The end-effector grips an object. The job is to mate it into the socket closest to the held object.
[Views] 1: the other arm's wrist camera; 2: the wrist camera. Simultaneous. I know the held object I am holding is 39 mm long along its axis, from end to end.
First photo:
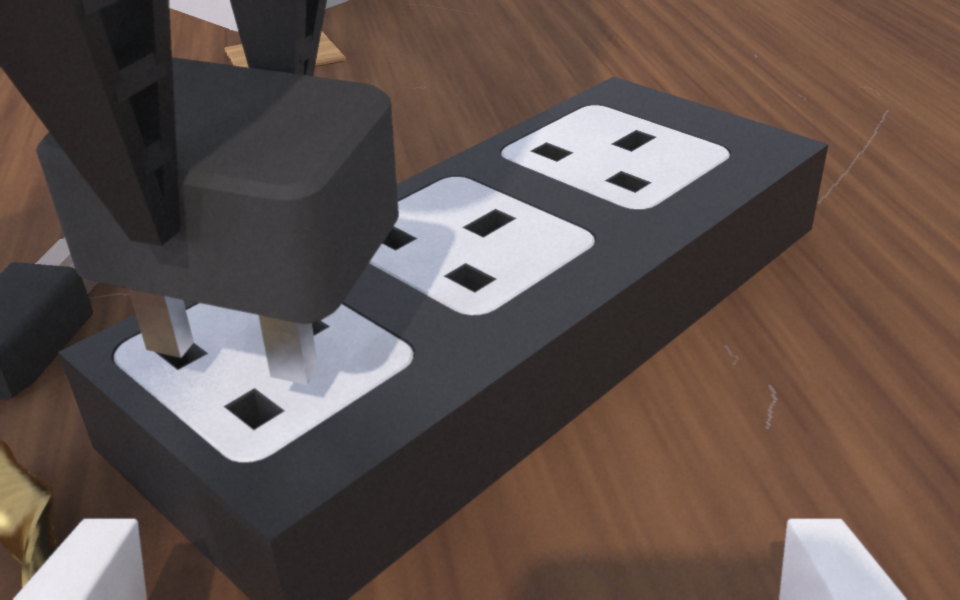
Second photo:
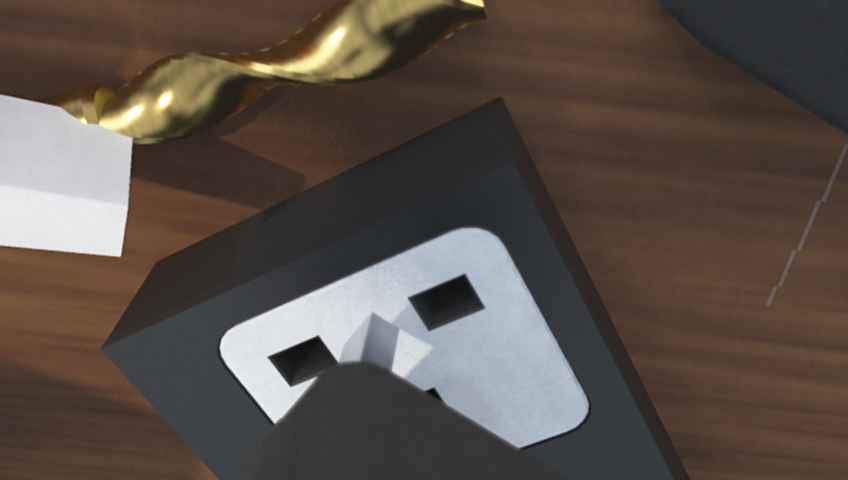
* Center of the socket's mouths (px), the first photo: (262, 352)
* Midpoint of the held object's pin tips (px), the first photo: (259, 324)
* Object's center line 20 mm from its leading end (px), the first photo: (240, 224)
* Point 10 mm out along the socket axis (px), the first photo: (252, 305)
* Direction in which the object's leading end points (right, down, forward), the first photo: [0.01, 0.78, 0.62]
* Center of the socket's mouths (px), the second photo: (406, 382)
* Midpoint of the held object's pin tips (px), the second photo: (385, 422)
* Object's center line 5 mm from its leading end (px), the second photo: (380, 451)
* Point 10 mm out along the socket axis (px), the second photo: (403, 434)
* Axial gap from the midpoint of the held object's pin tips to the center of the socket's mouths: 8 mm
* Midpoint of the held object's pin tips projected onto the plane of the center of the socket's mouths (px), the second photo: (389, 384)
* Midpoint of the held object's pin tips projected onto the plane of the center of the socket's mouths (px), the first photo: (266, 360)
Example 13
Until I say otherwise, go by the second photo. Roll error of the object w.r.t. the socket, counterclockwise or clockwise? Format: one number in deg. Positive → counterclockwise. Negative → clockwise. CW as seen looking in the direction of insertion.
27
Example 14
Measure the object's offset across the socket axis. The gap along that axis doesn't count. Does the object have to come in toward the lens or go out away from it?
in
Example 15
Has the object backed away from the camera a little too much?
Yes
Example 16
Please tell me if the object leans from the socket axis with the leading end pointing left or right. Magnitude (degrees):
3° right
